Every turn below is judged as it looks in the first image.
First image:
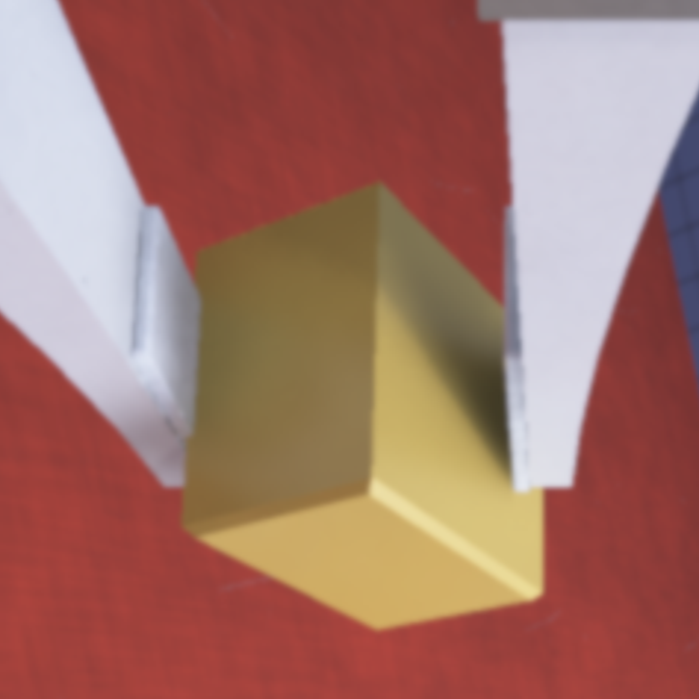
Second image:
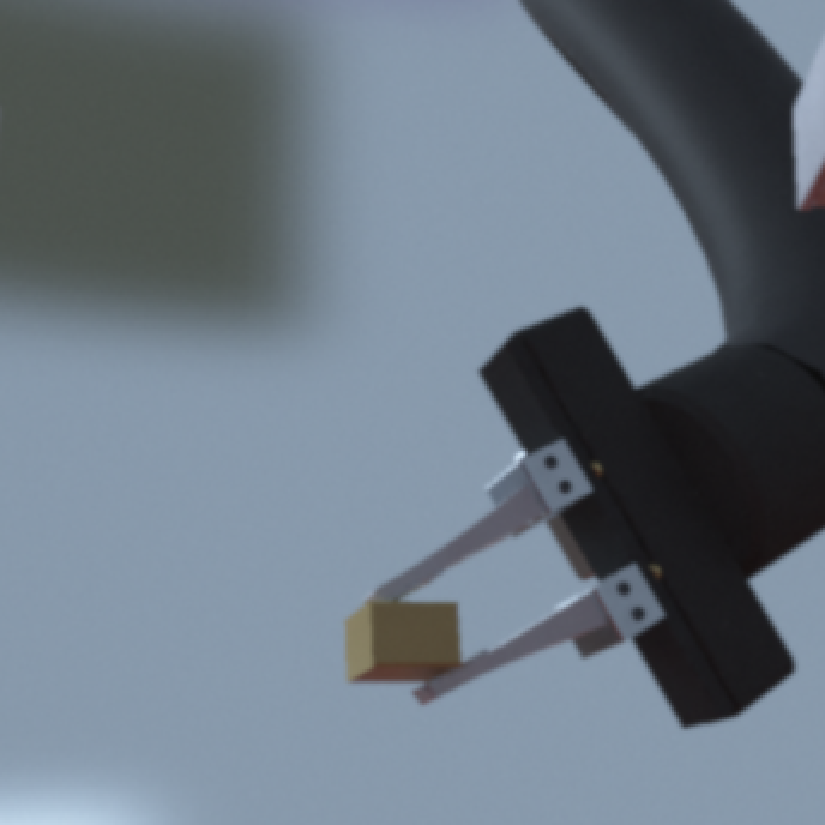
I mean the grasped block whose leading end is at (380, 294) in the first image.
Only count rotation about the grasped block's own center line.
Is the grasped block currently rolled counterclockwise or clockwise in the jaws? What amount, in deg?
Counterclockwise, 28°
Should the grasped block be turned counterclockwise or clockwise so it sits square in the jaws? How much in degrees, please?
Clockwise, 28°
